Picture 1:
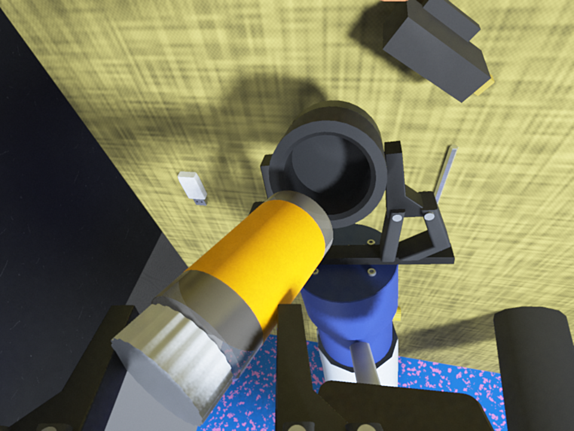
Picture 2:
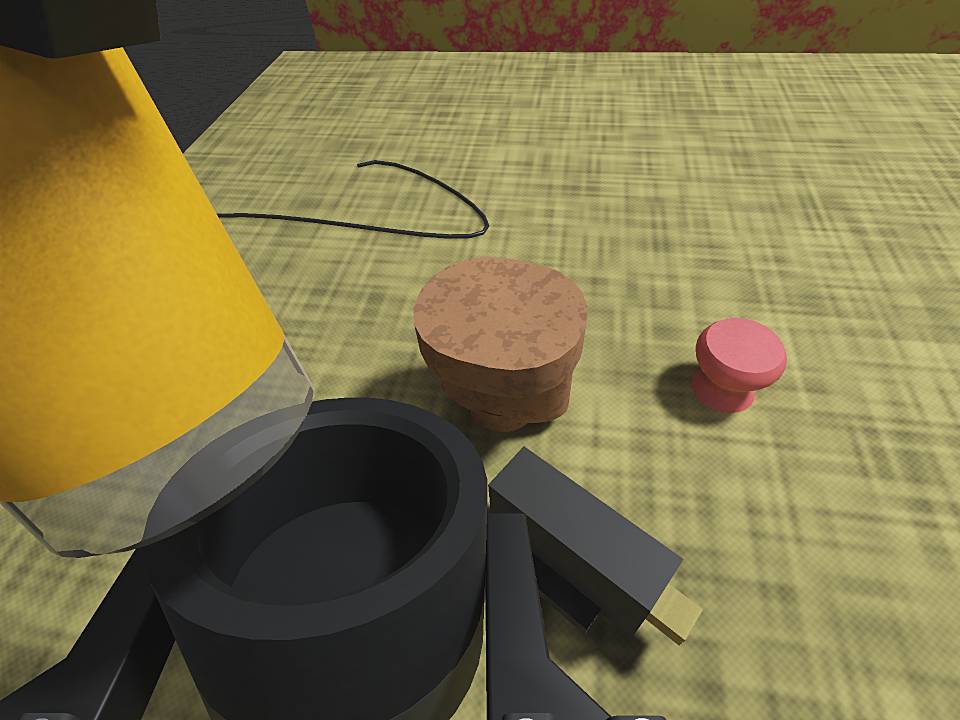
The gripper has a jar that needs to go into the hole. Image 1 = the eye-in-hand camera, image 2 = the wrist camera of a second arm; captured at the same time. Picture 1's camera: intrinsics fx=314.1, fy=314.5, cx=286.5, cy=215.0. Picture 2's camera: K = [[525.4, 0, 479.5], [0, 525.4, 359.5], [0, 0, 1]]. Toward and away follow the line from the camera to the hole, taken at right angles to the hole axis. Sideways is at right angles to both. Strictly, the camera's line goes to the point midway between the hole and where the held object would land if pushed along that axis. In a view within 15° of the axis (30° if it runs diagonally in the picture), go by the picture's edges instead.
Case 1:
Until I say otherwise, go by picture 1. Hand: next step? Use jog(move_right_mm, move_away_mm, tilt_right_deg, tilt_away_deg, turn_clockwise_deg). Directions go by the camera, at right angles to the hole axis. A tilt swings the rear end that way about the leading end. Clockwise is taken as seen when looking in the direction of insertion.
jog(6.5, -15.5, 18, -7, 0)
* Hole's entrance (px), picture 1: [325, 179]
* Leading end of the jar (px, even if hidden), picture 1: [299, 223]
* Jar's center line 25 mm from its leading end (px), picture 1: [268, 257]
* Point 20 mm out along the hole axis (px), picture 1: [321, 201]
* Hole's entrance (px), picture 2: [327, 486]
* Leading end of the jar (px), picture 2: [197, 458]
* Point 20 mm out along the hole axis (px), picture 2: [309, 383]
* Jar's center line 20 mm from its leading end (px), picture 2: [97, 324]
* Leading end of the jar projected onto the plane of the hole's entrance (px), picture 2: [224, 544]
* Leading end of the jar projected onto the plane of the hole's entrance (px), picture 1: [304, 204]
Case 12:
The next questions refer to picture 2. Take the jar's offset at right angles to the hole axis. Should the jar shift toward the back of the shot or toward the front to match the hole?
Toward the back
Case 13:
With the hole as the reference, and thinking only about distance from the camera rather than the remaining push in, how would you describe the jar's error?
Closer to the camera than the target
